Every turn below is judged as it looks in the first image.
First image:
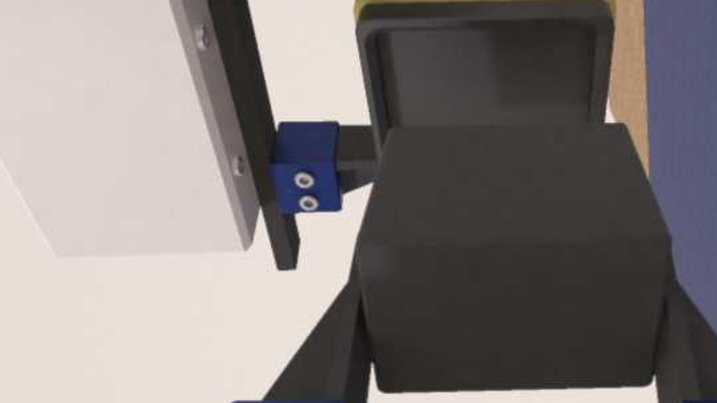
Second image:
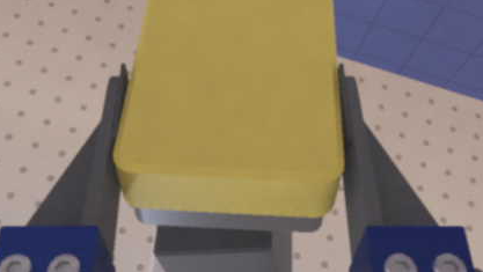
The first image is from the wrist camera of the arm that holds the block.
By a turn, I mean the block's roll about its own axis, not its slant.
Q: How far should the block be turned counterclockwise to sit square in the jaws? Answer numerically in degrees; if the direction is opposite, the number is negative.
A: -0.5
